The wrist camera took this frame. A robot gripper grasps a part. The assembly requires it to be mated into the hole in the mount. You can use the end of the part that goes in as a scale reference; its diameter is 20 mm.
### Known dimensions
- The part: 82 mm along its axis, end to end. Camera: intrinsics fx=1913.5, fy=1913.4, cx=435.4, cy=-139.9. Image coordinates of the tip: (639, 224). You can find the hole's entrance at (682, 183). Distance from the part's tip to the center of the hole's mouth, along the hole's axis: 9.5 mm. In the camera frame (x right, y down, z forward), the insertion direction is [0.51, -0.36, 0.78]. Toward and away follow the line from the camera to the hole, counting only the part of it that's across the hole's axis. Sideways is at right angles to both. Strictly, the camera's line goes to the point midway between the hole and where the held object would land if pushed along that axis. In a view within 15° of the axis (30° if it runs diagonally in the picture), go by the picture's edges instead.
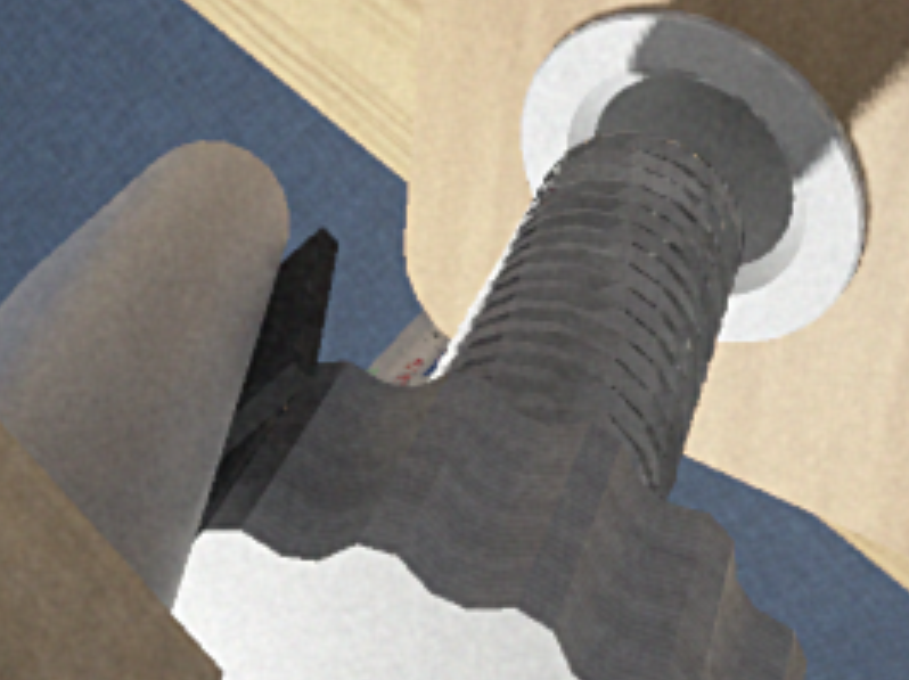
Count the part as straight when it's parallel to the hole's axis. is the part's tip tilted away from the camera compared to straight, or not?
yes

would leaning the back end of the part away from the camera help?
yes

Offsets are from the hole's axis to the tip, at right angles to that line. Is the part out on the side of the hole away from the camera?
No

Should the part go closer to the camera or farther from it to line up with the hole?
Farther
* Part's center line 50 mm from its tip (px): (498, 554)
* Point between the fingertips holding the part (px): (453, 613)
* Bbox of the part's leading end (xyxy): [544, 134, 737, 311]
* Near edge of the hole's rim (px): (737, 116)
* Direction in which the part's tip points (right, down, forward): [0.29, -0.28, 0.91]
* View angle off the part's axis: 29°
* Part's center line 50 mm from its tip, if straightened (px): (344, 579)
